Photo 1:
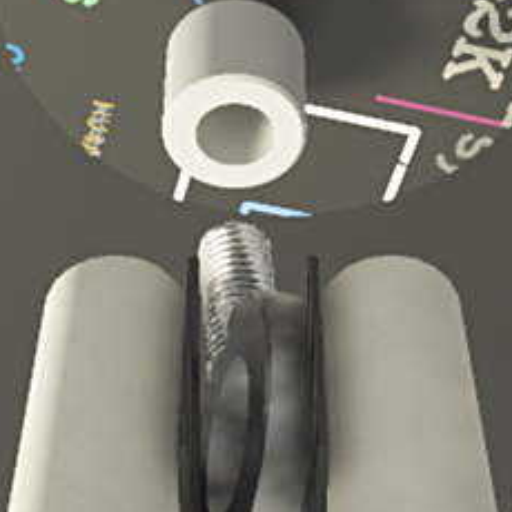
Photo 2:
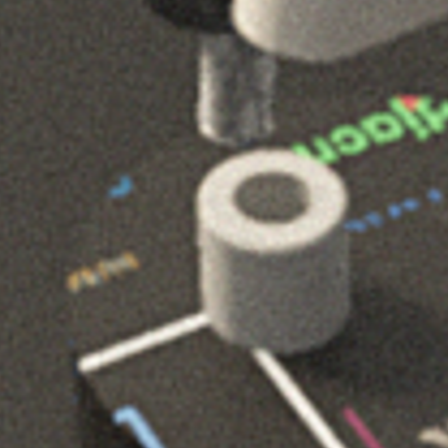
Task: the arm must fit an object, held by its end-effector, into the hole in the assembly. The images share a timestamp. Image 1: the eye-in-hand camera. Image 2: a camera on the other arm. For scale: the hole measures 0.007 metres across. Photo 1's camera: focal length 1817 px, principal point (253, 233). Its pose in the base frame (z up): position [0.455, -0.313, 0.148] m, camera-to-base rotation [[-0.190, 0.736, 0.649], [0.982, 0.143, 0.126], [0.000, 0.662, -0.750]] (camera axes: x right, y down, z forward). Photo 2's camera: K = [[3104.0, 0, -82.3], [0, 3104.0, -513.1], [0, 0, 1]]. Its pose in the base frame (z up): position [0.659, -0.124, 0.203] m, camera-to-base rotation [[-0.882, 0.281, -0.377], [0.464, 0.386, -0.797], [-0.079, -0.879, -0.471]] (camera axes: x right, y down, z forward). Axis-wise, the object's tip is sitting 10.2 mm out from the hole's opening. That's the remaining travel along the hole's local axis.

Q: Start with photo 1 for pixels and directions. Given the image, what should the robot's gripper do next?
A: Swing the object's rear end 3° to the left and 2° further from the camera, pivoting on its leading end. Shift the object 3.8 mm nearer to the camera. Then guide it straight in.
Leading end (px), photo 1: (234, 247)
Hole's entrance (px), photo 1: (235, 134)
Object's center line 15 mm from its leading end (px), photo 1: (244, 371)
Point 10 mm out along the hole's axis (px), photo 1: (234, 210)
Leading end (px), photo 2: (236, 123)
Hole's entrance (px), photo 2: (272, 197)
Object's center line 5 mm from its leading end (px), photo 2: (238, 76)
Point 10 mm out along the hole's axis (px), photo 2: (269, 104)
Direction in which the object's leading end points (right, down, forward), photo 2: [0.01, 0.87, 0.49]
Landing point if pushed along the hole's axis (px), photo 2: (240, 219)
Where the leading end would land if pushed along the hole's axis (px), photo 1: (235, 169)

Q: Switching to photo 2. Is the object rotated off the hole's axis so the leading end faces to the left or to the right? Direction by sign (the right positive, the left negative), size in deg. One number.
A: -4

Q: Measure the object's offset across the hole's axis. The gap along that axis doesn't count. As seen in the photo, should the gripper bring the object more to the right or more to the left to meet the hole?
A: It should bring it more to the right.

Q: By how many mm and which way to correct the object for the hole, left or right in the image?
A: 2.8 mm right
